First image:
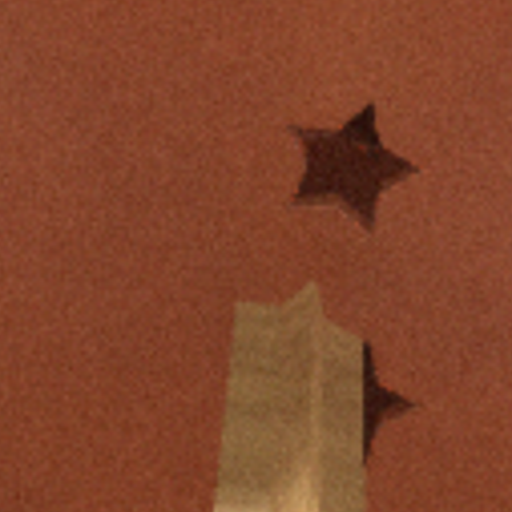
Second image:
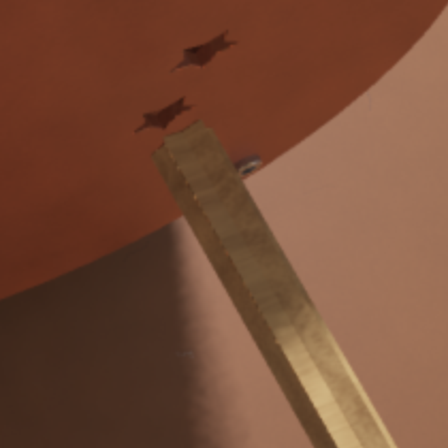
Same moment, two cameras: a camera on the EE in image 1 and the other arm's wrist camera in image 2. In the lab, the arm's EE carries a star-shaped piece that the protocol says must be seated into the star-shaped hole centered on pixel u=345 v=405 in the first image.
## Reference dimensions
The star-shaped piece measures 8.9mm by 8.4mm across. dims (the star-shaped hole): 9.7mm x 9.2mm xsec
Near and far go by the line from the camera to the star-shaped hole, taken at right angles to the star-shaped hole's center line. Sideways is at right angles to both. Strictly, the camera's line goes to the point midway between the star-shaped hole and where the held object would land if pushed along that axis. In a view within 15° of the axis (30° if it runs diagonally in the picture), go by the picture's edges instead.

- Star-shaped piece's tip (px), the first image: [293, 337]
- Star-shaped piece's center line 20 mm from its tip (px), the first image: [286, 471]
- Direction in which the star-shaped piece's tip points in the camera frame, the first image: [-0.01, -0.23, 0.97]
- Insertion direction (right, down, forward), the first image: [0.02, -0.23, 0.97]
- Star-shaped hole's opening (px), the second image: [163, 116]
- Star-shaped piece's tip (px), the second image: [180, 136]
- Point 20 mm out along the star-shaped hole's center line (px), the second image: [229, 240]
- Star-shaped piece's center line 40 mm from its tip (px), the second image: [331, 401]
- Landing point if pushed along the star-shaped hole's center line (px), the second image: [159, 96]
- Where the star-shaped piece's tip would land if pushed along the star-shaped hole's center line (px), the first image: [298, 300]
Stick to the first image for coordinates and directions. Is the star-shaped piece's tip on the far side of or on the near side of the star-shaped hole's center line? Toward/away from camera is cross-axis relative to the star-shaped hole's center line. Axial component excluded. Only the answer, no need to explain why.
Near side
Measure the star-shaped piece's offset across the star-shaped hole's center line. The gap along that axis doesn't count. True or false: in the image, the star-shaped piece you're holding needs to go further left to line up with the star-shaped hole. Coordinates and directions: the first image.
False
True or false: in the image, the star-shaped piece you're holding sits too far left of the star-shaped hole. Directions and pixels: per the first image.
True
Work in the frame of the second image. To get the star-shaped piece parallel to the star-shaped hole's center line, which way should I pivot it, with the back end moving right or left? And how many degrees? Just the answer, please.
Left, 2 degrees
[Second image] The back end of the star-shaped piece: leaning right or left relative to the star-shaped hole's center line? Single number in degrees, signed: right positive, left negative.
2
